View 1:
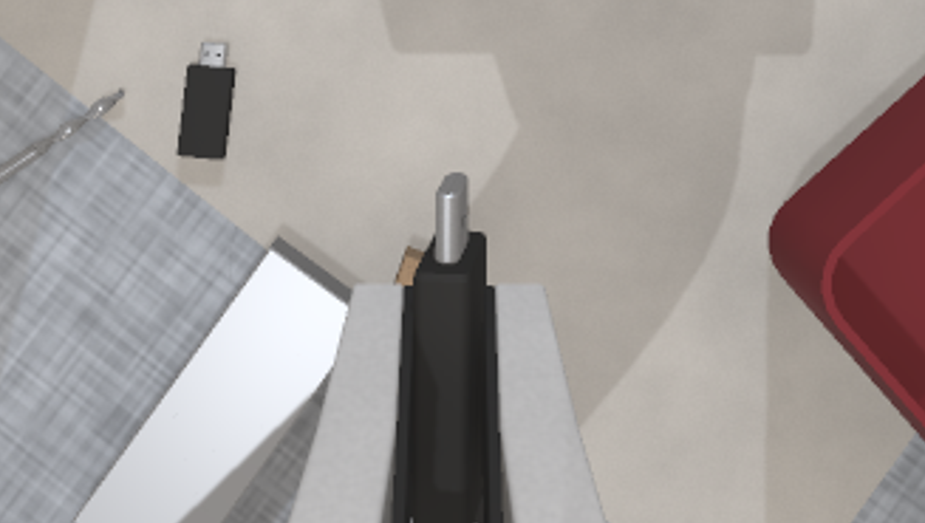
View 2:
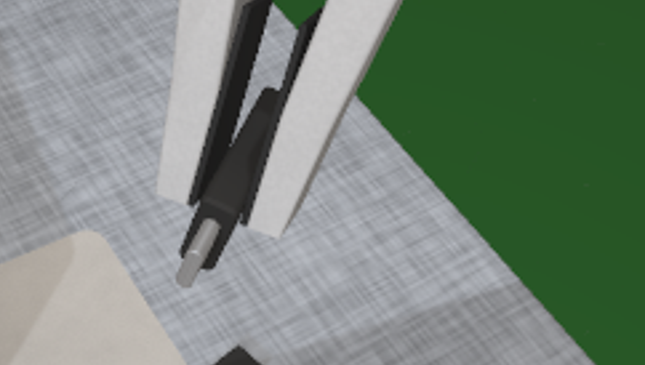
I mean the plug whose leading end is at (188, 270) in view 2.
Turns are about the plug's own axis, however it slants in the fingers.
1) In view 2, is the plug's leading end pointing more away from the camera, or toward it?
Toward
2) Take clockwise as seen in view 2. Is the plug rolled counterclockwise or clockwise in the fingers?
Clockwise
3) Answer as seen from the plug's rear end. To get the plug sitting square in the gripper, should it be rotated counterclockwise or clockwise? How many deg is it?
9° clockwise
